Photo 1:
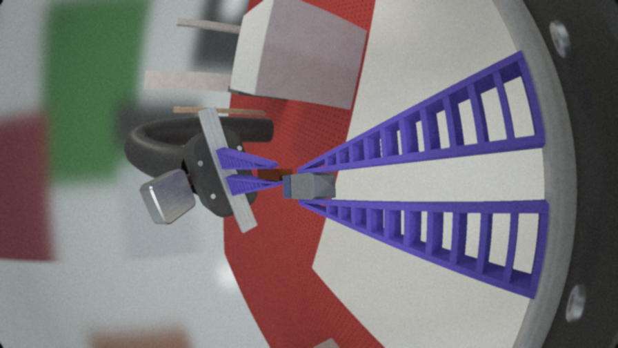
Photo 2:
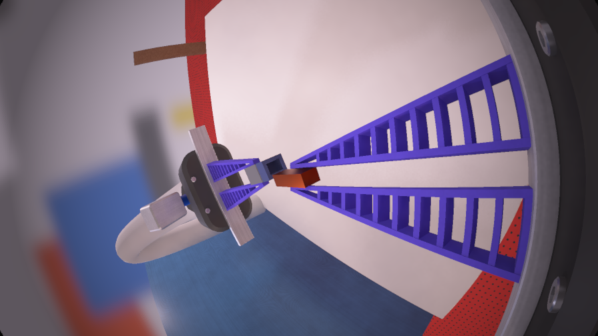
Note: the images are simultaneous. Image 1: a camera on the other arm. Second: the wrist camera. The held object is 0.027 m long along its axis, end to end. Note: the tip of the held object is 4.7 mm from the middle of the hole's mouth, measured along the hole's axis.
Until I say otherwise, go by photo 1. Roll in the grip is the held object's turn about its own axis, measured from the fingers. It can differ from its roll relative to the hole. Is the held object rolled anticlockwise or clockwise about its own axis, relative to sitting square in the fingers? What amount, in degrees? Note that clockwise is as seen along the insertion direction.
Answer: anticlockwise, 20°

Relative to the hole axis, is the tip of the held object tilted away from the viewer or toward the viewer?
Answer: away

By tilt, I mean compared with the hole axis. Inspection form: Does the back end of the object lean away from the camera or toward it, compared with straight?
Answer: The back end leans 6° toward the camera.

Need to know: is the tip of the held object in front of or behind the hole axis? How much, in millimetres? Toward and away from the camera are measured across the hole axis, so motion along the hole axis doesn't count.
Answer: in front, 2 mm

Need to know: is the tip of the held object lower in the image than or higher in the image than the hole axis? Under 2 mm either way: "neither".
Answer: higher

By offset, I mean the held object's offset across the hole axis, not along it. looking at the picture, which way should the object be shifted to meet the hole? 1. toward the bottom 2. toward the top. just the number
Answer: 1

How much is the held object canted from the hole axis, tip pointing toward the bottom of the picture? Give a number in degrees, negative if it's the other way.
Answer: 5

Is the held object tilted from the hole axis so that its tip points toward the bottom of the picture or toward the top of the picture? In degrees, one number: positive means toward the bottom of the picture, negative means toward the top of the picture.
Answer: 5
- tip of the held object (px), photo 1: (286, 174)
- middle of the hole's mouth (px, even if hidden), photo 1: (294, 186)
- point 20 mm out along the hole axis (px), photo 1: (278, 187)
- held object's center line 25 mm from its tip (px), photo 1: (265, 173)
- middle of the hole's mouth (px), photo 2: (275, 166)
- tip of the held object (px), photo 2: (281, 177)
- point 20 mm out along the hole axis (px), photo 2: (296, 159)
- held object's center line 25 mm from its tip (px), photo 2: (308, 177)
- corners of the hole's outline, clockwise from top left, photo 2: (266, 163), (279, 158), (283, 168), (271, 175)
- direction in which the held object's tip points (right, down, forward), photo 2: [-0.54, 0.05, 0.84]
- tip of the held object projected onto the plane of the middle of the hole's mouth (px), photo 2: (276, 178)
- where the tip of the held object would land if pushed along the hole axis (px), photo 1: (290, 174)
